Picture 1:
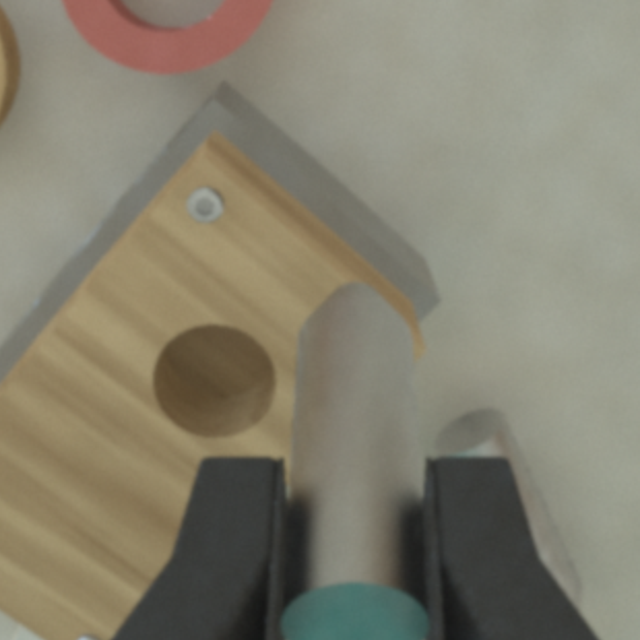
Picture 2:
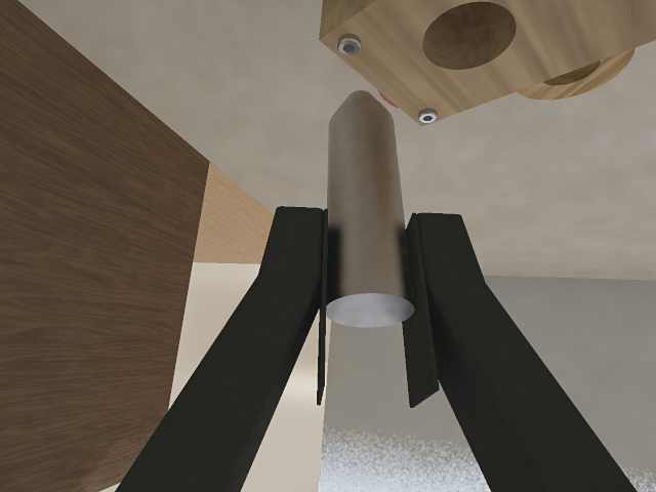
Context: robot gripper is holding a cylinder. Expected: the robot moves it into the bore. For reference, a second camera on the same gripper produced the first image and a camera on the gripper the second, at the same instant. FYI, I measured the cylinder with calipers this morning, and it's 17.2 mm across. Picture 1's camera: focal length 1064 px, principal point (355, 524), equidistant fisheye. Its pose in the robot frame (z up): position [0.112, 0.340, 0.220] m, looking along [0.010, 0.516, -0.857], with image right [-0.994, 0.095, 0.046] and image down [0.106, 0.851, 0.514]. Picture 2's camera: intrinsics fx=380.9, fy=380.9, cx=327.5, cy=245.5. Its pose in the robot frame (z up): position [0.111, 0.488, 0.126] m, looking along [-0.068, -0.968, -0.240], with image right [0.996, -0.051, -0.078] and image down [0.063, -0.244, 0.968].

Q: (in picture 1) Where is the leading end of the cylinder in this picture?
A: (355, 302)
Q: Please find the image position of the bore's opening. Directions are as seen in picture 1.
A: (214, 382)
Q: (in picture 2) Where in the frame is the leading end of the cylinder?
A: (359, 103)
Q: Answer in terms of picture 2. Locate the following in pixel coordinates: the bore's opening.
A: (467, 39)
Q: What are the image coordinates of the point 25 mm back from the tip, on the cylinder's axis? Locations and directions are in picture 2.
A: (362, 169)
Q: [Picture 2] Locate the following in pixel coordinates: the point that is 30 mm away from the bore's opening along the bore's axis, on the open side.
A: (468, 151)
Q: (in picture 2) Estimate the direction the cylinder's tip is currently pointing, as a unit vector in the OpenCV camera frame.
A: [0.02, -0.85, 0.53]
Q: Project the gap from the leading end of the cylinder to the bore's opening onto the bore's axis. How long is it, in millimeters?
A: 8.6 mm
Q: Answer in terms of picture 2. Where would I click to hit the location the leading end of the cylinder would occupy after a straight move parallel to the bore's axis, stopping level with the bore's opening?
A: (361, 76)
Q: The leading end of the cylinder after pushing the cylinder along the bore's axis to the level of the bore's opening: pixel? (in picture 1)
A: (352, 285)
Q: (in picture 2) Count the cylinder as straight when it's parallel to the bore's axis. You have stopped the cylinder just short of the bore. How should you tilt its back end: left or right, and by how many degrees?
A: Left, 7°
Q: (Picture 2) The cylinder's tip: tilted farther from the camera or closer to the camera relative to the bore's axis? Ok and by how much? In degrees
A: 17 degrees farther
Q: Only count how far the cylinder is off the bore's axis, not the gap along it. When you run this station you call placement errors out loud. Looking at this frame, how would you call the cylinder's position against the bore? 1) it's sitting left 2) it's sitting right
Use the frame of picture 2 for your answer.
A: 1
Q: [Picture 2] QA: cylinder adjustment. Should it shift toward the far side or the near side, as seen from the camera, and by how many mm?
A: Near side, 10.9 mm
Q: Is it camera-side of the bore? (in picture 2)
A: No.
